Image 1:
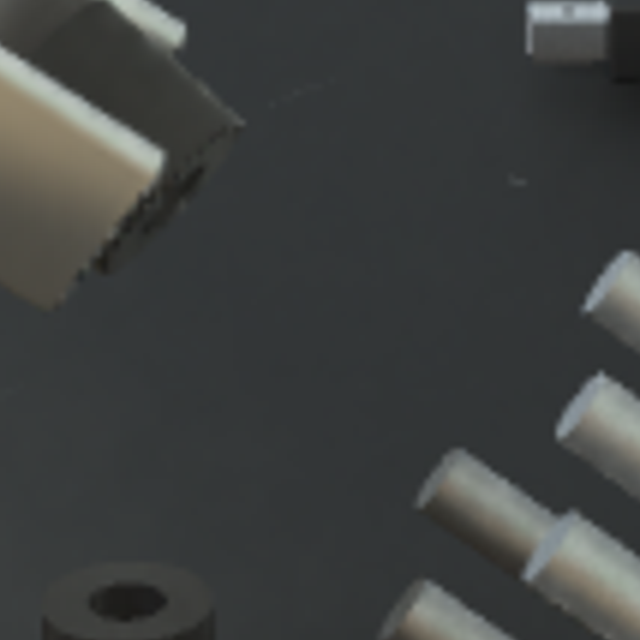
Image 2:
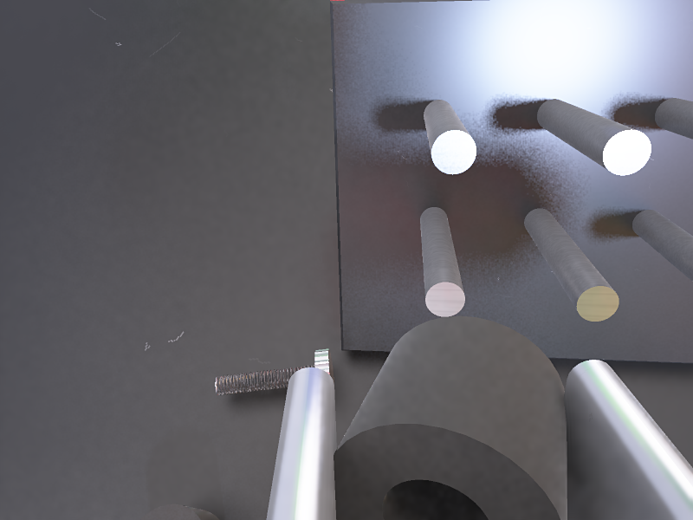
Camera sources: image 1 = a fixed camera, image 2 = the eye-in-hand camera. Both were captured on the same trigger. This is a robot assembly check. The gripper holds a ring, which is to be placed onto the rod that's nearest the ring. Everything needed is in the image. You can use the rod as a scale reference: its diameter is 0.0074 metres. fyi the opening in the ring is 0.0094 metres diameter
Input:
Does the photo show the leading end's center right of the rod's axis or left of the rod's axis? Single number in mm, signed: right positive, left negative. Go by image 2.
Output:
1.4
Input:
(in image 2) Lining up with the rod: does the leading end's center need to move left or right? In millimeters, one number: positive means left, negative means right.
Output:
1.4
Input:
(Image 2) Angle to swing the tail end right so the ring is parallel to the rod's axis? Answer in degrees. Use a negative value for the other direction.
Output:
15
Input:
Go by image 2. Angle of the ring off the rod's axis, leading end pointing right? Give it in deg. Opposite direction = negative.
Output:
15
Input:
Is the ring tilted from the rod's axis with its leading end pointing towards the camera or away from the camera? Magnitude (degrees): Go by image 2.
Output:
3 deg away
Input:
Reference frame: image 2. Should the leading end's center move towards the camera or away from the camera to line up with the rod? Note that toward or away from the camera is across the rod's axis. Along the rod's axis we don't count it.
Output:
Away
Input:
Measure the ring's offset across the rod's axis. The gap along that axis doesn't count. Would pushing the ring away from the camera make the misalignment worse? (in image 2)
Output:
No
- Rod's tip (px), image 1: (437, 477)
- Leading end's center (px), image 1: (173, 200)
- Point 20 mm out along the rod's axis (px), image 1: (275, 362)
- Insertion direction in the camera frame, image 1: [0.81, 0.57, 0.16]
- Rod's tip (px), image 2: (445, 299)
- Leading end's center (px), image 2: (470, 394)
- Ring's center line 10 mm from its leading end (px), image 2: (453, 455)
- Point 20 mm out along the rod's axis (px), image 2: (453, 360)
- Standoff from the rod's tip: 37.9 mm
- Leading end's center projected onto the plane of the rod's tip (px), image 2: (446, 262)
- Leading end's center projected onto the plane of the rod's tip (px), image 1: (483, 423)
